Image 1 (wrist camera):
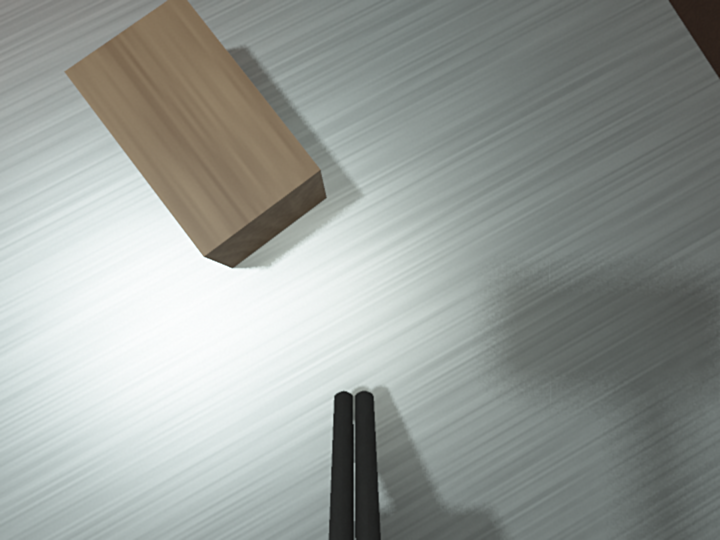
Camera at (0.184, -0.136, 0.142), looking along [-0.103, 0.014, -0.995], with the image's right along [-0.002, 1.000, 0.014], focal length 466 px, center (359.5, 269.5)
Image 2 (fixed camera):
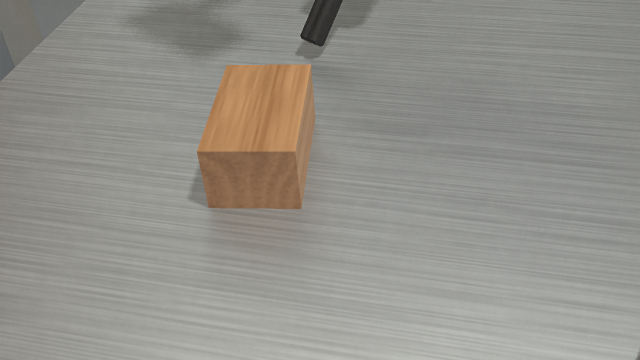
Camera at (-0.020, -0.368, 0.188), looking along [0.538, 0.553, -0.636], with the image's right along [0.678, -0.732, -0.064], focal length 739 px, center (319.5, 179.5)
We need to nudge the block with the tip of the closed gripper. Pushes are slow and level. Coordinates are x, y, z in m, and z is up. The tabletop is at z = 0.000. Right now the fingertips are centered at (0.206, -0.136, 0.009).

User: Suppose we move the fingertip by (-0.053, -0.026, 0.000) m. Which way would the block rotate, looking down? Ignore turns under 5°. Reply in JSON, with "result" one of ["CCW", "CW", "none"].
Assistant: {"result": "none"}
